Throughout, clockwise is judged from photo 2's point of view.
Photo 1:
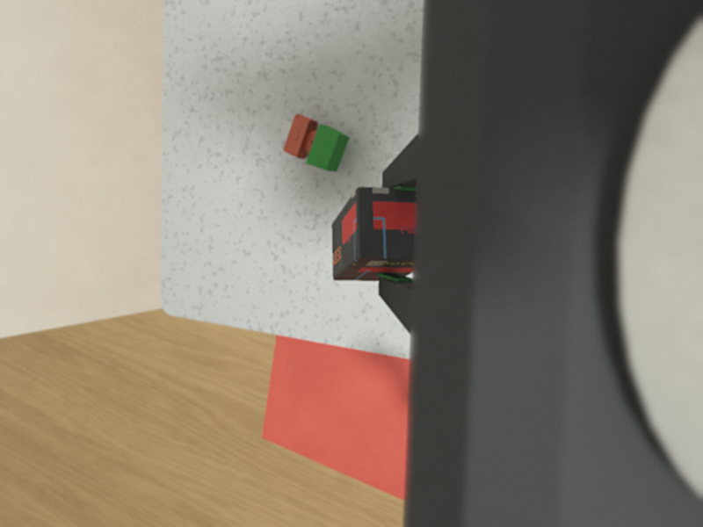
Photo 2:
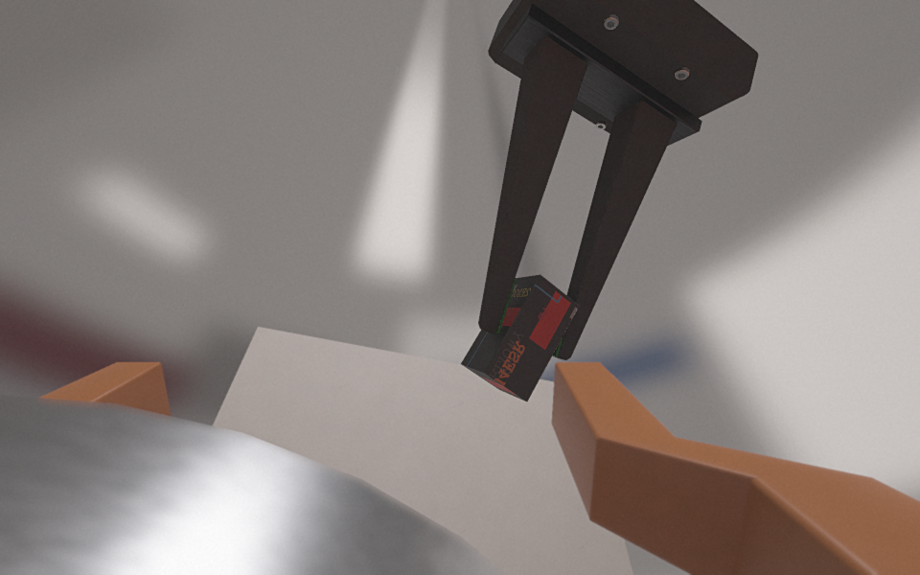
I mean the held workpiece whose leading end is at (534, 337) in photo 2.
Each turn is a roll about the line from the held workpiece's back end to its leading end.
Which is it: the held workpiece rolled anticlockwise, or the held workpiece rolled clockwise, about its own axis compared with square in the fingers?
Clockwise
